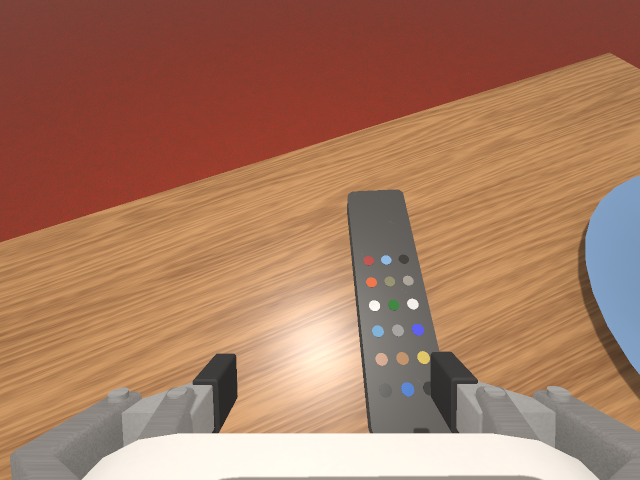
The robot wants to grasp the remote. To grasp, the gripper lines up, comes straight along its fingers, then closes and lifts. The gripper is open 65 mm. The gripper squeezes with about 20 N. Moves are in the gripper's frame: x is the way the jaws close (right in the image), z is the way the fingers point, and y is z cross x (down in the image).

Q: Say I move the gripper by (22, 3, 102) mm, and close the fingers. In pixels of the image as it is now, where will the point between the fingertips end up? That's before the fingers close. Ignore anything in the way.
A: (363, 303)

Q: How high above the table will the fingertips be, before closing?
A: 8 mm

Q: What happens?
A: A finger hits the remote on the way in.
